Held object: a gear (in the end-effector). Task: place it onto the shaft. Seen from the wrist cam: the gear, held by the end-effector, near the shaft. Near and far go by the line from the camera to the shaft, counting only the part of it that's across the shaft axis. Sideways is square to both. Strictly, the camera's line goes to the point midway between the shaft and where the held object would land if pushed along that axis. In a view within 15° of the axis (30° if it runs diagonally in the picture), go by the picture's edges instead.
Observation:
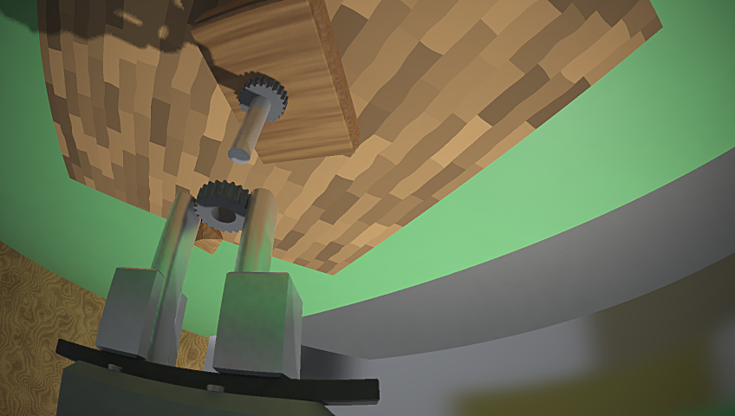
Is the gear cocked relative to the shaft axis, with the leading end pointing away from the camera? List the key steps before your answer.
Leading end at (227, 200)
10 mm back along its center line: (222, 220)
If it were straight, that would be at (220, 221)
The difference has a component of 1.0 px toward the camera
At about 1.2 px/mm, that's 1.0 / 1.2 = 0.8 mm
Its tail end leans asin(0.8 / 10) = 5° that way, so its leading end points away from the camera
=> Yes

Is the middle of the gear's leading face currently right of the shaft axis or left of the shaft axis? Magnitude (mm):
Right, 2.3 mm

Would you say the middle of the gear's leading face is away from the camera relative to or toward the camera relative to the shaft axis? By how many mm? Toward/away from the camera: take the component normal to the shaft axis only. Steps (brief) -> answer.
Leading end at (227, 200), shaft at (238, 156)
Gap along the axis ≈ 19.7 mm
Pushed straight on, it lands at (240, 164)
Its miss has a component of 7.1 px away from the camera
Scale that way ≈ 1.45 px/mm
Offset = 7.1 / 1.45 = 4.9 mm
=> Away, 4.9 mm

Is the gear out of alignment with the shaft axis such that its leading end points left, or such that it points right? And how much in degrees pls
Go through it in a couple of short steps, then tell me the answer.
Leading end at (227, 200)
10 mm back along its center line: (222, 220)
If it were straight, that would be at (220, 221)
The difference has a component of 1.2 px right
At about 2.52 px/mm, that's 1.2 / 2.52 = 0.5 mm
Its tail end leans asin(0.5 / 10) = 3° that way, so its leading end points left
=> Left, 3°
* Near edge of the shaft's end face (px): (241, 148)
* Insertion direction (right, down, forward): [0.05, -0.82, 0.58]
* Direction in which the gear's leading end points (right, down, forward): [-0.04, -0.79, 0.62]
